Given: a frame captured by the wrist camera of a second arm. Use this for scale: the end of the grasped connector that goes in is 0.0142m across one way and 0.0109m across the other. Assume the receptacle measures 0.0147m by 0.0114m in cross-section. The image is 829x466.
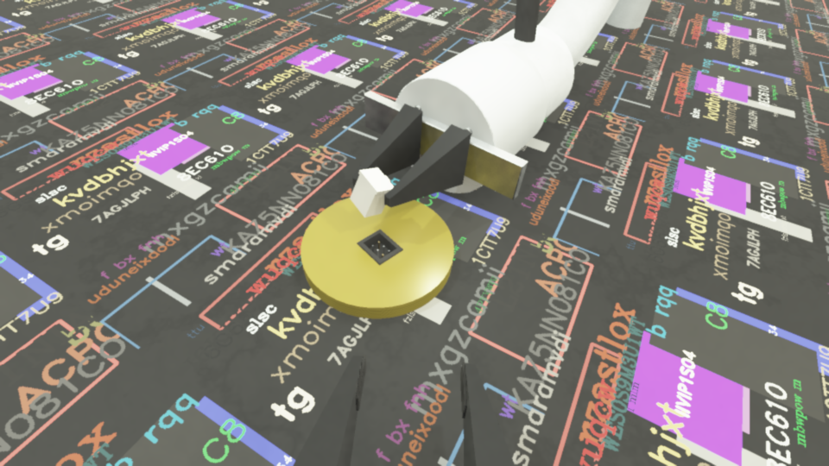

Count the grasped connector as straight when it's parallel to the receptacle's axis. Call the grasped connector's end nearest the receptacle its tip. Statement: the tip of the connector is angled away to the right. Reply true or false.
false
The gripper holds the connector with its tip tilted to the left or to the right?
The tip is tilted to the left.
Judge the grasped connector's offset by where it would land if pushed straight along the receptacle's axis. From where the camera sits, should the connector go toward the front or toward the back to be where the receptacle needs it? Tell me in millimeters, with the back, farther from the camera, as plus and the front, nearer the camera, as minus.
-11.4 mm
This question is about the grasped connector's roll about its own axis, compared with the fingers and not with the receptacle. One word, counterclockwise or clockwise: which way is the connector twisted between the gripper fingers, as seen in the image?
clockwise
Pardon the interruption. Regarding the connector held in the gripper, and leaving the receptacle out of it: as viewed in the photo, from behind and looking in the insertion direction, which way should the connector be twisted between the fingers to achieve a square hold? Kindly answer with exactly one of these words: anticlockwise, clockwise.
anticlockwise
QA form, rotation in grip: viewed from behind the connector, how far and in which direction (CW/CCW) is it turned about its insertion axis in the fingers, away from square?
11.8° CW
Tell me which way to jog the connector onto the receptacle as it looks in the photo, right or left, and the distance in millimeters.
Right, 6.8 millimeters
